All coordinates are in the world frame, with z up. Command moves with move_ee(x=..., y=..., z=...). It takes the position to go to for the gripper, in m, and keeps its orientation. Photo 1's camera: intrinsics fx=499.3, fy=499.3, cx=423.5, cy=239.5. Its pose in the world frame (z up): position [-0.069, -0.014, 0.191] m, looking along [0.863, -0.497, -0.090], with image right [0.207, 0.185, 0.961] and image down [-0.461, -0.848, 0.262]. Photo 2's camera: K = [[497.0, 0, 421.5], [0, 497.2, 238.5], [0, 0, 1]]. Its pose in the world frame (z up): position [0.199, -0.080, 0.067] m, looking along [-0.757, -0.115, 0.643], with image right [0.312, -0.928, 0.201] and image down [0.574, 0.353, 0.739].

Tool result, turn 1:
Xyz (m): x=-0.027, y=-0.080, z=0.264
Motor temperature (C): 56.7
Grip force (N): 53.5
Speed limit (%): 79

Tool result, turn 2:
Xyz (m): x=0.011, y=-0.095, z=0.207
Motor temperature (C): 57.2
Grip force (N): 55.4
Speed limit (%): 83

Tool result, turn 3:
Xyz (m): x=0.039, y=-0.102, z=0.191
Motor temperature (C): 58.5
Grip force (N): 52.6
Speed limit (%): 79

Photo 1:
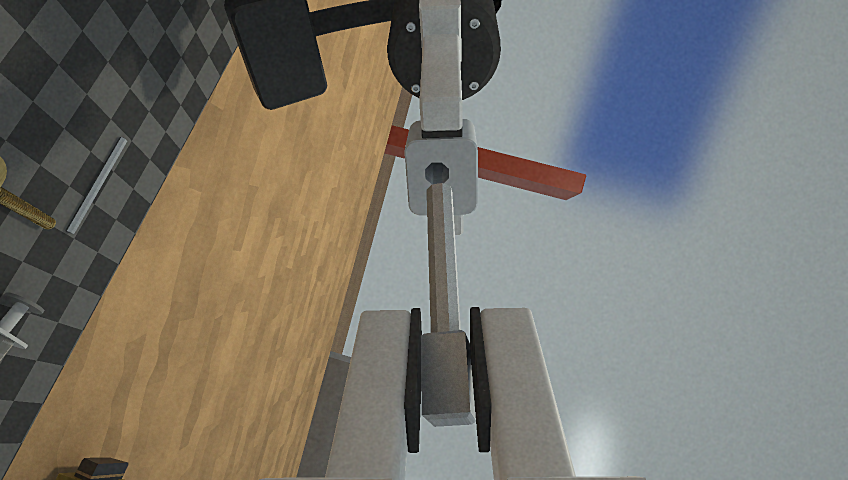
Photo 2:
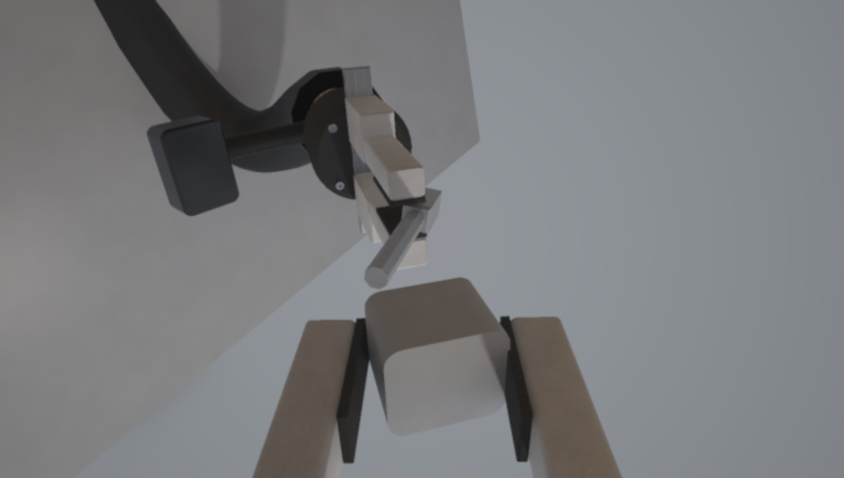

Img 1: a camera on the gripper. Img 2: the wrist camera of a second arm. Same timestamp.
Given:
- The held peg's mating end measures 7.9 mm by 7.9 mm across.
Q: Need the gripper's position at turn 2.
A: x=0.011, y=-0.095, z=0.207

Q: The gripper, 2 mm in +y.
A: move_ee(x=0.039, y=-0.100, z=0.191)

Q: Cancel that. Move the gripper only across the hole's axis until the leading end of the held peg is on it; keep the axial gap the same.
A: move_ee(x=0.039, y=-0.107, z=0.191)
